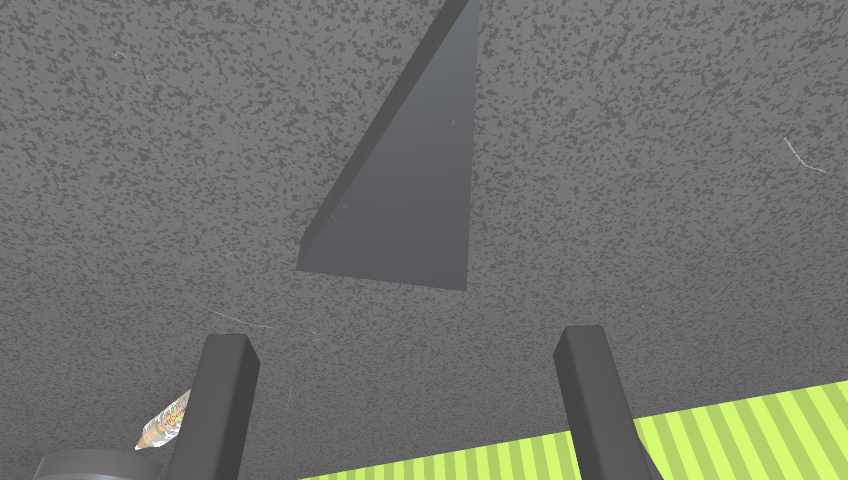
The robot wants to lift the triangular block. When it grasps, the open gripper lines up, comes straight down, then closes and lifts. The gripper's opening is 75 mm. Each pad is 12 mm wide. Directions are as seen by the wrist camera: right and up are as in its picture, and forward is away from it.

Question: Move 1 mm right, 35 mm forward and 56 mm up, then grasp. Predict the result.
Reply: It's held firmly, and lifts cleanly.
